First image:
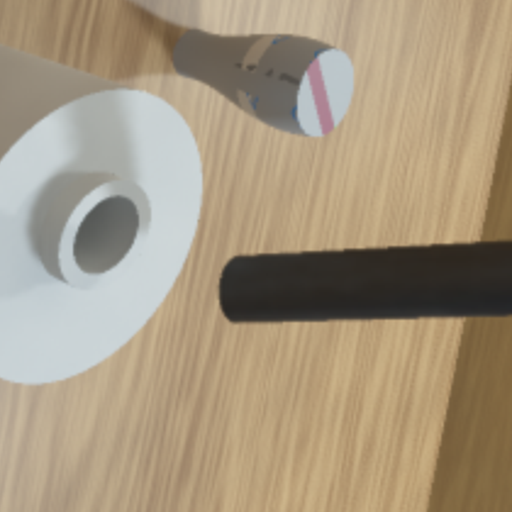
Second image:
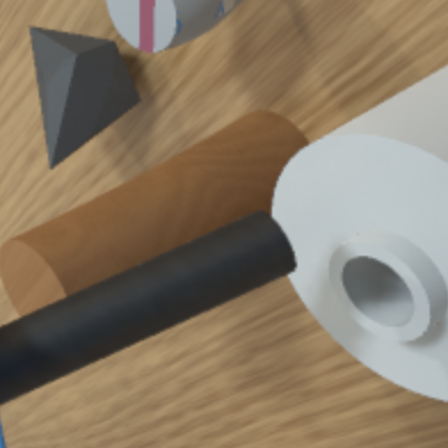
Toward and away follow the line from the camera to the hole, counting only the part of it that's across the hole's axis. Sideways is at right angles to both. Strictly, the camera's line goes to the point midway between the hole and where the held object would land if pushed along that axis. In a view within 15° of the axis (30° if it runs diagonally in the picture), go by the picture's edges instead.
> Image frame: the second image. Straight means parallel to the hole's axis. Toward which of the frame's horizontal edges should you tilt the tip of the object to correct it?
Toward the top edge
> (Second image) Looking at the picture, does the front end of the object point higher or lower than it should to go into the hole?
lower
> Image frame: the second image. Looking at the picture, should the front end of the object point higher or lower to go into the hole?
higher
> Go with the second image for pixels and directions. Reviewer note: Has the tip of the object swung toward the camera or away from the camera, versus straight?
The tip has swung 19° toward the camera.
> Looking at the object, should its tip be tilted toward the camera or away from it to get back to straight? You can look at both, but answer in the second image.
away
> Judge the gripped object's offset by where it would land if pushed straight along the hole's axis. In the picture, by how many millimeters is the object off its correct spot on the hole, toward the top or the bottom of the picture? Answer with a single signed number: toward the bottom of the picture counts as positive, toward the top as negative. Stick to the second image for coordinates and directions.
-13 mm
